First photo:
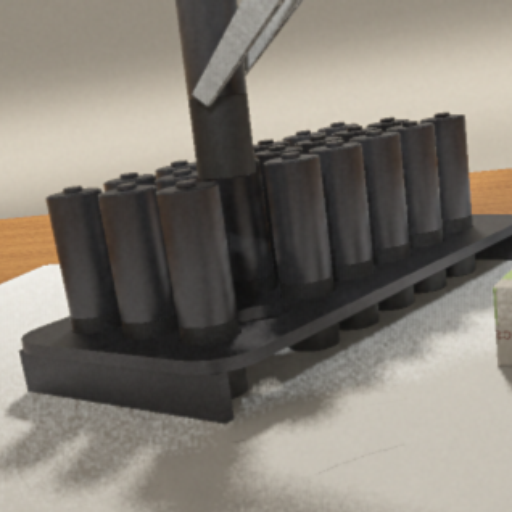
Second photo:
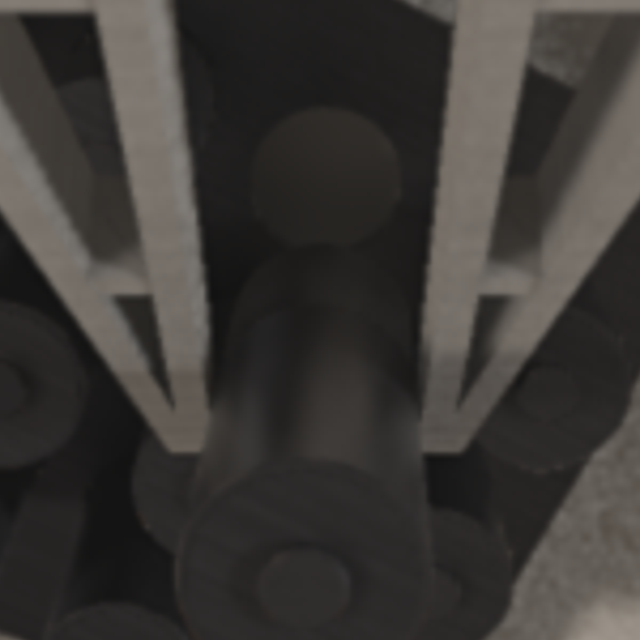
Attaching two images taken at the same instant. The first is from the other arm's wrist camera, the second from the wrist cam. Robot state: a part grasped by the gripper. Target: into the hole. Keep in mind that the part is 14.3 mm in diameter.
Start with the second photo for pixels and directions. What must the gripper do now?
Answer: Shift the part 0.5 mm right and 4.0 mm up in the image. Then slide it straight in.
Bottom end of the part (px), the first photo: (227, 176)
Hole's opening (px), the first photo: (262, 312)
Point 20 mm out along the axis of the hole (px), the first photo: (251, 234)
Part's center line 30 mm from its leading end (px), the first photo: (211, 46)
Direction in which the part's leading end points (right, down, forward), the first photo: [0.11, 0.95, 0.30]
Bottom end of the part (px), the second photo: (321, 329)
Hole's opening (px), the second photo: (325, 183)
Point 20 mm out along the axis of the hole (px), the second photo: (326, 235)
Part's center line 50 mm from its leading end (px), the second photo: (304, 582)
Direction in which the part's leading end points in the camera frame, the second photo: [0.02, -0.33, 0.94]
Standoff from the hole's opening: 34.6 mm
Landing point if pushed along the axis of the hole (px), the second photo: (320, 223)
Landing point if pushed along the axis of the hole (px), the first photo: (247, 313)
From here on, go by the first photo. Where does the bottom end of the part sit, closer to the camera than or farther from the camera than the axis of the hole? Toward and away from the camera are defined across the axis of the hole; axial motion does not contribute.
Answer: Farther
